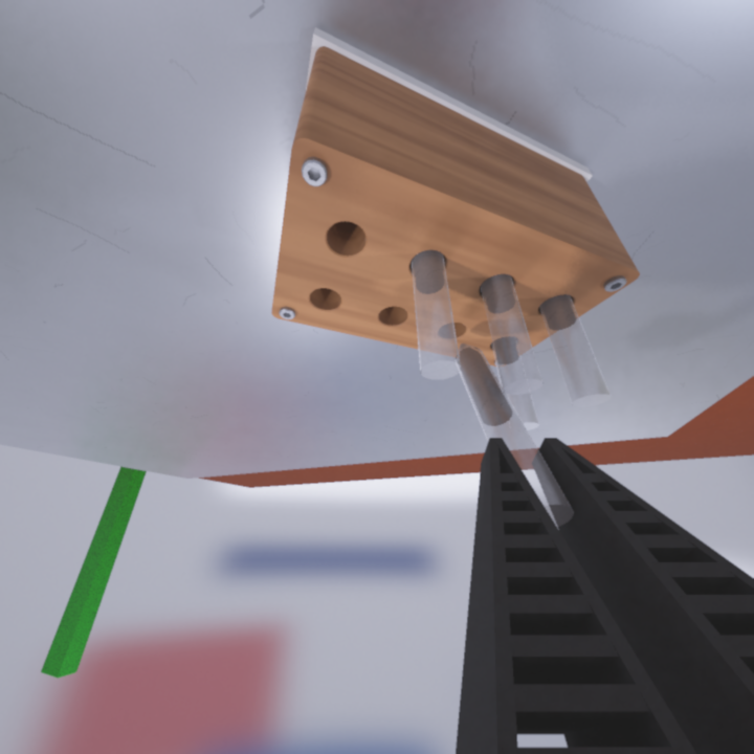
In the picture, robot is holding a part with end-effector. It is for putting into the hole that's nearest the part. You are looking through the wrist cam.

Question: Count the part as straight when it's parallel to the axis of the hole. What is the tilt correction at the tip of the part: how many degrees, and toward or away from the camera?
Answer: 24.0° toward the camera
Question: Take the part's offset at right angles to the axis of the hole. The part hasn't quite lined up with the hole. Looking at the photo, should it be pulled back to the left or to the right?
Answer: It should be pulled back to the left.
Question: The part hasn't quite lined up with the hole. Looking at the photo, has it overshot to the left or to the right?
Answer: It has overshot to the right.
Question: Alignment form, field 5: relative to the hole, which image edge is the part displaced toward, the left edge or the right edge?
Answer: Right edge
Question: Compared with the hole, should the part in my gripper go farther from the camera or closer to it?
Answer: It should go farther from the camera.
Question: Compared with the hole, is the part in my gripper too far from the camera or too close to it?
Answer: It's too close to the camera.
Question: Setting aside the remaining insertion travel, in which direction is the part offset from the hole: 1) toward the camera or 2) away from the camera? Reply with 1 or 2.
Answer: 1
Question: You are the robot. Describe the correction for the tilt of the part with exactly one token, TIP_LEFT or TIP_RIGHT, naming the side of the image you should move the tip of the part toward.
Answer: TIP_RIGHT
